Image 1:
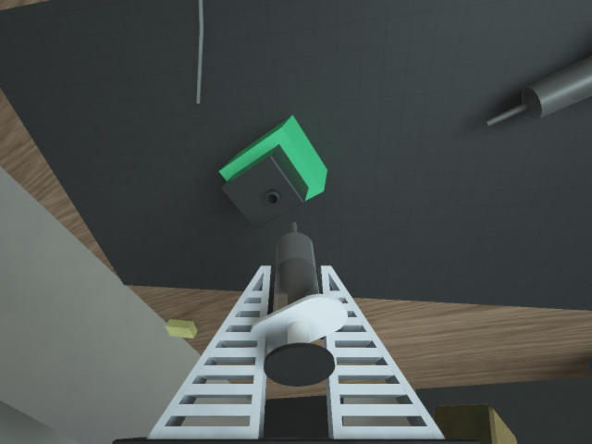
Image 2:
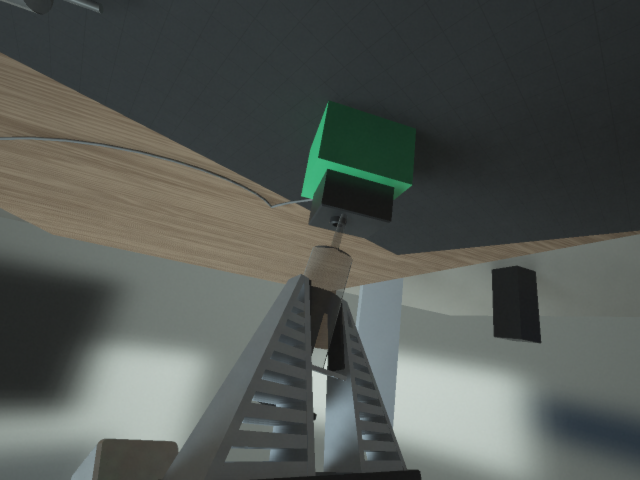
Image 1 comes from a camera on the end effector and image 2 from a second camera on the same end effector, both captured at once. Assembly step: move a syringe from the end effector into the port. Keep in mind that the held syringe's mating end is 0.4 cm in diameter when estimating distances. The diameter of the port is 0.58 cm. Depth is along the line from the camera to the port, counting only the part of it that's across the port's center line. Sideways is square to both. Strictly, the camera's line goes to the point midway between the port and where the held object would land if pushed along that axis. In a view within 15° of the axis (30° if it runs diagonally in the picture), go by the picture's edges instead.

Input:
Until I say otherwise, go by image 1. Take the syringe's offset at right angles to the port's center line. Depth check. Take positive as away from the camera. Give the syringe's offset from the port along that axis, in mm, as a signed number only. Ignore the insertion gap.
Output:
+9.2

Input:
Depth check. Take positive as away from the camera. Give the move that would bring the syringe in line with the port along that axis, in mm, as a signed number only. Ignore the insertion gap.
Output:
-9.2
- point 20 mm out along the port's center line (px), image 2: [332, 259]
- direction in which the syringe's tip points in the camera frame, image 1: [-0.03, -0.53, 0.84]
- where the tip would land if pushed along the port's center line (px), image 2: [344, 211]
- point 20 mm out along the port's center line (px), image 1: [262, 217]

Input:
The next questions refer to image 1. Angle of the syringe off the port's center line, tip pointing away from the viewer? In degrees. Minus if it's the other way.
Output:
+4
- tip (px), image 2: [344, 215]
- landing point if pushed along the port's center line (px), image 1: [294, 222]
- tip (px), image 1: [293, 224]
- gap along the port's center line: 2.0 mm
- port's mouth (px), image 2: [337, 225]
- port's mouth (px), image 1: [272, 199]

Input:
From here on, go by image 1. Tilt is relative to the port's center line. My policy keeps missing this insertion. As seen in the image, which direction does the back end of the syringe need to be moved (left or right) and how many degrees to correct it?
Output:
Left, 10 degrees
